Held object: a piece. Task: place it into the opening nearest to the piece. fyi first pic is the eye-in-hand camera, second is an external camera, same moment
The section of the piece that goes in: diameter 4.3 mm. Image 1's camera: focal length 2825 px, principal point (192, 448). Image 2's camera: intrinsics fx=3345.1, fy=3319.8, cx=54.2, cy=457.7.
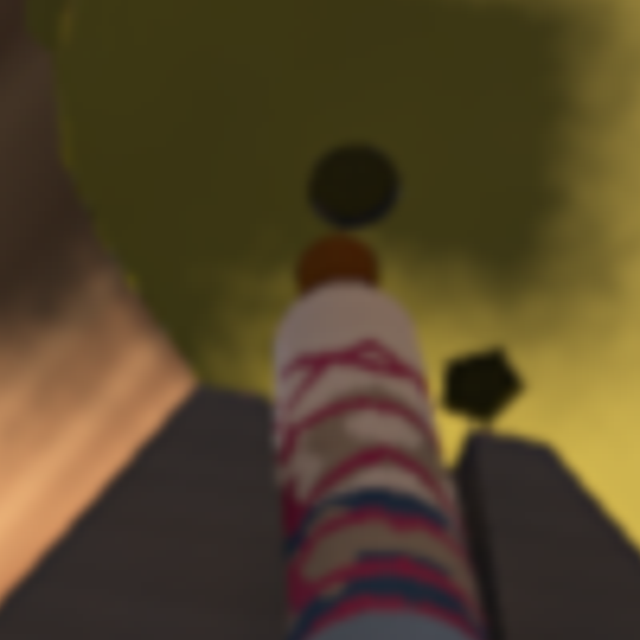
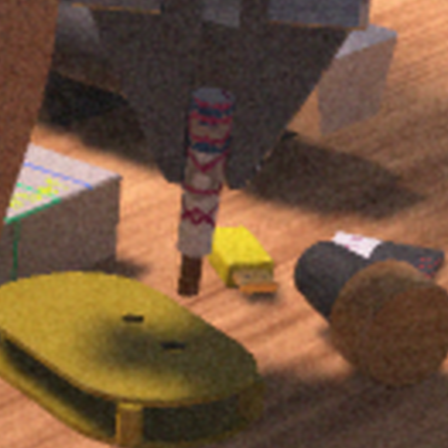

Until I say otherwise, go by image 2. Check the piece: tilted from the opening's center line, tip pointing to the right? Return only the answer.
no

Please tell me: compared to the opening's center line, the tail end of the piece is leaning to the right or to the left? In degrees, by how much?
right, 3 degrees

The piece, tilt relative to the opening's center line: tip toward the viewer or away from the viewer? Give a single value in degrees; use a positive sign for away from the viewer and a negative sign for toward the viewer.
1

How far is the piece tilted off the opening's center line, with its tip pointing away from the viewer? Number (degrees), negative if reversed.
1

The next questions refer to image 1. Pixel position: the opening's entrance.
(353, 187)

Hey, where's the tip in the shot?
(337, 271)

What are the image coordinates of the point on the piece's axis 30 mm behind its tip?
(371, 562)

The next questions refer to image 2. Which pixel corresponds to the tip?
(187, 293)

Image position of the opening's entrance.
(173, 345)

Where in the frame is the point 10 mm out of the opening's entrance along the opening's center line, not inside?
(177, 299)

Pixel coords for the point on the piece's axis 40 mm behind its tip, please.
(214, 101)

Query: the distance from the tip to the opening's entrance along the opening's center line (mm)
11.3 mm

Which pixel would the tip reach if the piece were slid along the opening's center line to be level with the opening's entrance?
(182, 346)

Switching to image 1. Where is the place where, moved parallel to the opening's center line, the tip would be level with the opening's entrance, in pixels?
(319, 185)
